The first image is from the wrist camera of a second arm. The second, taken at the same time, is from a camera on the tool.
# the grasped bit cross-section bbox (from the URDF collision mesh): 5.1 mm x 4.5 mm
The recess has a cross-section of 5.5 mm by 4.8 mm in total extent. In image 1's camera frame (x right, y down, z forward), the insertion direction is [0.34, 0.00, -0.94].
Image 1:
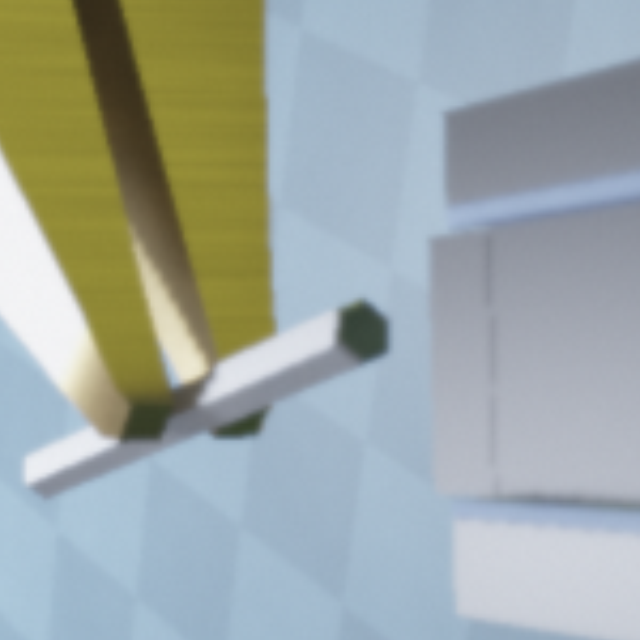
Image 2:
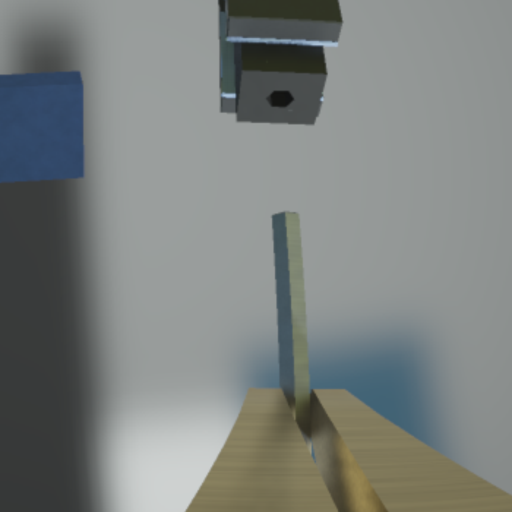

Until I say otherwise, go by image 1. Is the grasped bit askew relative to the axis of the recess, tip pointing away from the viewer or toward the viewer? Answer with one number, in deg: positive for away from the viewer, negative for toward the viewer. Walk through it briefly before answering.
Tip at (364, 330)
50 mm back along its center line: (104, 448)
If it were straight, that would be at (126, 351)
The difference has a component of 31.6 px toward the viewer
At about 10.39 px/mm, that's 31.6 / 10.39 = 3.0 mm
Its back end leans asin(3.0 / 50) = 3° that way, so its tip points away from the viewer
Answer: +3
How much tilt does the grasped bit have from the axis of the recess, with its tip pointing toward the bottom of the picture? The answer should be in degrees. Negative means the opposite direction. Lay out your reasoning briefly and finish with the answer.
Tip at (364, 330)
50 mm back along its center line: (104, 448)
If it were straight, that would be at (126, 351)
The difference has a component of 95.5 px toward the bottom of the picture
At about 11.01 px/mm, that's 95.5 / 11.01 = 8.7 mm
Its back end leans asin(8.7 / 50) = 10° that way, so its tip points toward the top of the picture
Answer: -10
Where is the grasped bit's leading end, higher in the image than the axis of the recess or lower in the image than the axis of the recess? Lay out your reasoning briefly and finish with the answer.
Tip at (364, 330), recess at (549, 362)
Gap along the axis ≈ 27.1 mm
Pushed straight in, it lands at (562, 313)
Its miss has a component of 47.6 px toward the top of the picture
Scale that way ≈ 16.84 px/mm
Offset = 47.6 / 16.84 = 2.8 mm
Answer: Higher
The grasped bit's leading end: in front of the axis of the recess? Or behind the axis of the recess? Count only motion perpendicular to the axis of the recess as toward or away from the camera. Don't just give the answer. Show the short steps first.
Image 1: tip at (364, 330), recess at (549, 362)
Image 2: tip at (285, 215), recess at (280, 99)
Let g be the gap along the axis, d the offset away from image 1's camera, and s the offset downward in image 1
s ≈ -2.8 mm
In image 1 it looks 12.7 mm out along the axis: 0.5 g - 0.86 d - 0.02 s = 12.7
In image 2 it looks 18.8 mm out along the axis: 0.77 g - 0.14 d + 0.63 s = 18.8
Solving: g = 26.9 mm, d = 0.9 mm
Answer: Behind
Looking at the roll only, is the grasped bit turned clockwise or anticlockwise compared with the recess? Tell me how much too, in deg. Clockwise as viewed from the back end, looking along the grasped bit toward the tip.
20° clockwise
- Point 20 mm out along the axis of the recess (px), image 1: (398, 369)
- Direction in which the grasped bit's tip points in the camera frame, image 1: [0.38, -0.18, -0.91]
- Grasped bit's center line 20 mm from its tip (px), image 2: (292, 338)
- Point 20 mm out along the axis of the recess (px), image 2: (286, 188)
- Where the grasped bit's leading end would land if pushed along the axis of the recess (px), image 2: (277, 88)
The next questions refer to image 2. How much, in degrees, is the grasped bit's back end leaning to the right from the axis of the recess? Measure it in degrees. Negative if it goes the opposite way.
+1
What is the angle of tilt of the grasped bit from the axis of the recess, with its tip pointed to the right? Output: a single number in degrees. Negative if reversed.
-1
